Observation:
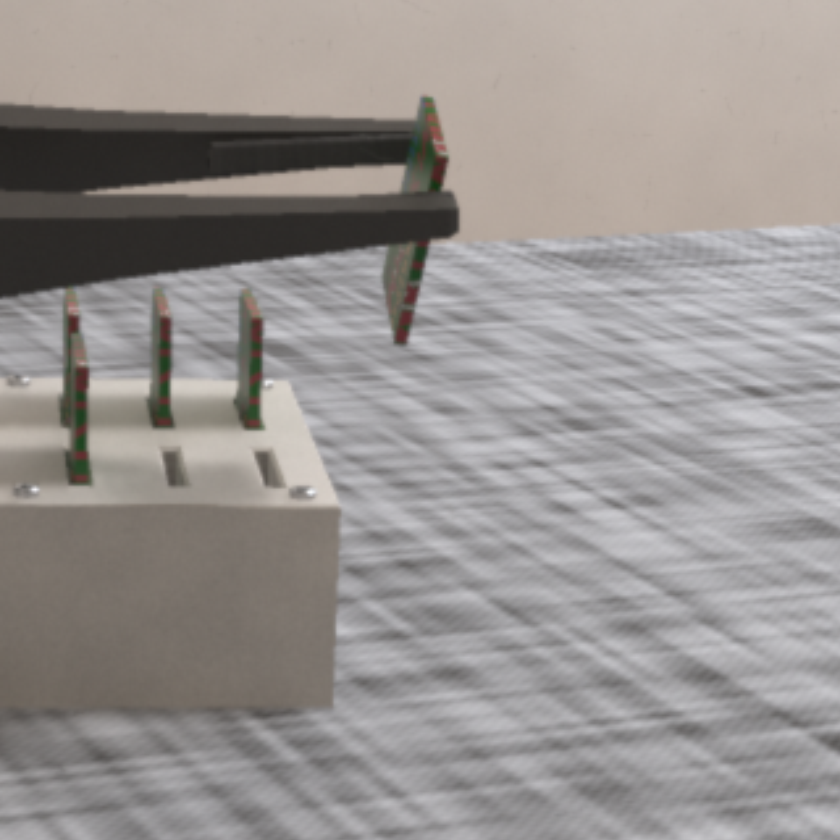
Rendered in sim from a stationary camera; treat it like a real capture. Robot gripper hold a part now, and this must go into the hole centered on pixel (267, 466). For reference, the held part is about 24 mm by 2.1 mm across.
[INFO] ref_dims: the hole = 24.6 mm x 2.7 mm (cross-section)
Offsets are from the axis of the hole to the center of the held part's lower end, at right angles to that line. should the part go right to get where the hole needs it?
no
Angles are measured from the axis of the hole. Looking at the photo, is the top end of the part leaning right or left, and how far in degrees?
Right, 9°
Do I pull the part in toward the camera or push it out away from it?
Push it out away from the camera, 2.6 mm.
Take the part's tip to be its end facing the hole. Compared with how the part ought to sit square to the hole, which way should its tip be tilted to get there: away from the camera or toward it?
Toward it
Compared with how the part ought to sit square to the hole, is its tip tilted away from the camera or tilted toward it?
Away from the camera
